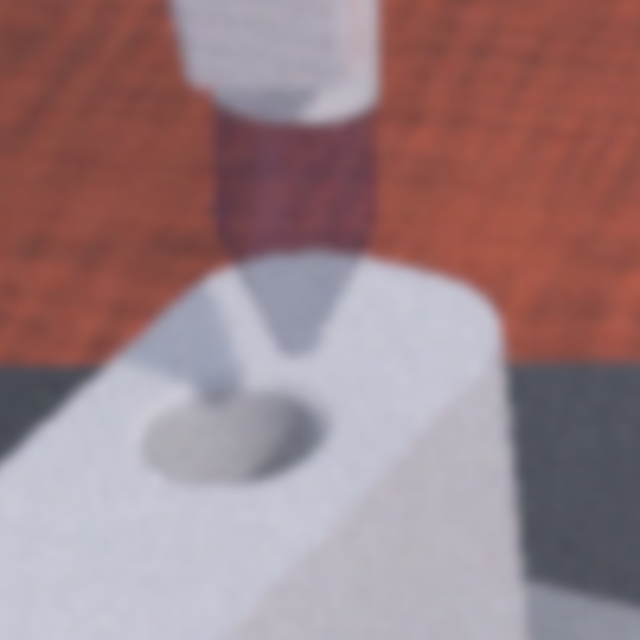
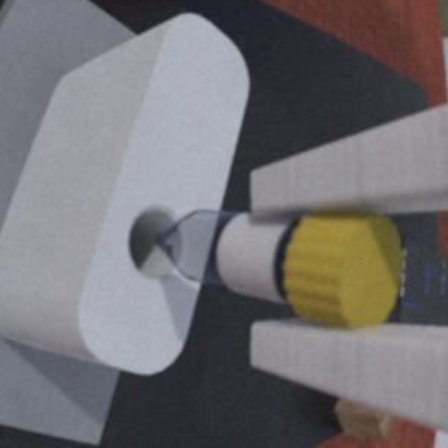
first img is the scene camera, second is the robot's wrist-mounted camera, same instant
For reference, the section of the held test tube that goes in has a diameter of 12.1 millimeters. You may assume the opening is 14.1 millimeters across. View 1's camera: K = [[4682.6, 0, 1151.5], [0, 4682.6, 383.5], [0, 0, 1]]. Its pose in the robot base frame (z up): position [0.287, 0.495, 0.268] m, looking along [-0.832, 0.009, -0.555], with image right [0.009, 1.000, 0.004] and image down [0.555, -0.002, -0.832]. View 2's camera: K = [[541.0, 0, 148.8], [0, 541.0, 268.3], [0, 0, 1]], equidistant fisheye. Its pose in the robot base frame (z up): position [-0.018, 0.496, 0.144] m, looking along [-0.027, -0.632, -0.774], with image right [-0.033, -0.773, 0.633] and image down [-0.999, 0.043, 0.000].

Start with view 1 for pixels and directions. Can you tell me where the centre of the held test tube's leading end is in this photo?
[296, 348]

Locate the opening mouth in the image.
[230, 429]

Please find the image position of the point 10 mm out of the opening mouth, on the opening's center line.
[216, 322]

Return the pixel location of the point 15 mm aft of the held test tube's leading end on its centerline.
[295, 170]

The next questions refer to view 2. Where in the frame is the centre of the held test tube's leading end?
[162, 239]

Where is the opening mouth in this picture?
[159, 244]

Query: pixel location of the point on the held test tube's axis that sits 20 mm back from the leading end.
[239, 251]

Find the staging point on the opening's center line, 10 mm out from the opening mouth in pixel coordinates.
[194, 242]

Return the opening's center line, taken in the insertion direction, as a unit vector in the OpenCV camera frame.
[-0.63, 0.00, 0.77]

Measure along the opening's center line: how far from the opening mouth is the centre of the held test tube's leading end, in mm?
8.0 mm

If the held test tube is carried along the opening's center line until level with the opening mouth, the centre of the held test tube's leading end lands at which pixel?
[135, 241]

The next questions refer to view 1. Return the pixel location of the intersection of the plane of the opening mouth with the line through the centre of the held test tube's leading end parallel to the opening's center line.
[306, 434]

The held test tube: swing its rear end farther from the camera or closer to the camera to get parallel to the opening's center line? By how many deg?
7° closer

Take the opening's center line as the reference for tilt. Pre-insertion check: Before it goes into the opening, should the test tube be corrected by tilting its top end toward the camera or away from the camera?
Its top end should be tilted 7° toward the camera.

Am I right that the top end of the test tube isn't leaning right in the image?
No

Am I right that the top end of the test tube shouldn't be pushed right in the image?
Yes

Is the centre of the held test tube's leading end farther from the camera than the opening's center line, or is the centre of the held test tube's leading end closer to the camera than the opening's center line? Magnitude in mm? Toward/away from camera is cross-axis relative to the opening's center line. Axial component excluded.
1.9 mm closer

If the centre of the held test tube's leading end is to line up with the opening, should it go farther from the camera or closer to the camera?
Farther

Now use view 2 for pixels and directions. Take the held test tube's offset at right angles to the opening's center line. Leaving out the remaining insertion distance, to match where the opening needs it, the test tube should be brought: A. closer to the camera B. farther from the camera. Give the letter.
B

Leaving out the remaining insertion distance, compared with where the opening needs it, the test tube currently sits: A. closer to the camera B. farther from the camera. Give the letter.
A
